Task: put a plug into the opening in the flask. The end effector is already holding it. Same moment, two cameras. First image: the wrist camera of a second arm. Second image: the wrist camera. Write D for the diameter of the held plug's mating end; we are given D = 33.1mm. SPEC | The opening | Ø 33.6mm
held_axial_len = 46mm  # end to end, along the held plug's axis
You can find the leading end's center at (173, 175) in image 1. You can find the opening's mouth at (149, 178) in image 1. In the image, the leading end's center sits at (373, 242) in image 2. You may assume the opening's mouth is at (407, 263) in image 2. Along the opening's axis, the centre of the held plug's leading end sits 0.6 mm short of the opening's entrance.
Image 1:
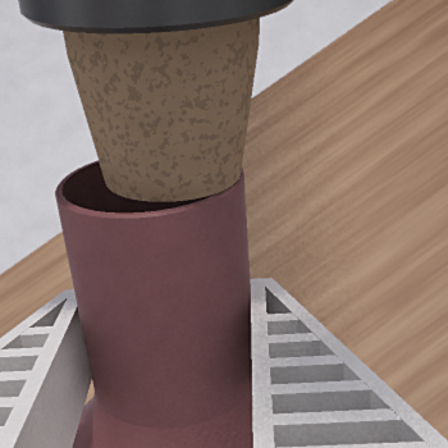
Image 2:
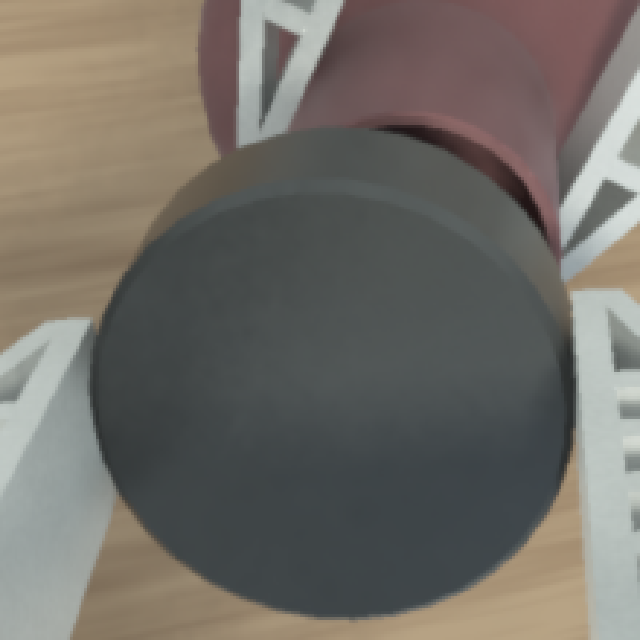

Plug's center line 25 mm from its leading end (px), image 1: (162, 33)
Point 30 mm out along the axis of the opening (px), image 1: (127, 7)
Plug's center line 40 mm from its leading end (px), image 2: (336, 389)
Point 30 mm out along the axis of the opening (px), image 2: (393, 378)
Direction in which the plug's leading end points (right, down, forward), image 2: [0.09, -0.51, 0.86]
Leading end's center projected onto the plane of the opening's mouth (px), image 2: (373, 240)
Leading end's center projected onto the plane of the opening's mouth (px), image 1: (173, 178)

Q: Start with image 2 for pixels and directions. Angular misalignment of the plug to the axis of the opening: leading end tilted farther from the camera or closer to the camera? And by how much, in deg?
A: Farther, 1°

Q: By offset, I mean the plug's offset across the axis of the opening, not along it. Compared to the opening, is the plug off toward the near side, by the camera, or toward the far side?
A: Toward the near side, 2.3 mm.

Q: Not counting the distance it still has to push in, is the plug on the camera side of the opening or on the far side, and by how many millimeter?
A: On the camera side, 2.3 mm.

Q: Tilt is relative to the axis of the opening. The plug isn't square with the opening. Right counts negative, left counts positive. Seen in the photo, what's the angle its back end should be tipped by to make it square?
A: -2°

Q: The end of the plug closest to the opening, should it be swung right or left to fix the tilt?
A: It should be swung left.

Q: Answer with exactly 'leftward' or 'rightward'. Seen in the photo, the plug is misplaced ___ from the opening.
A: leftward
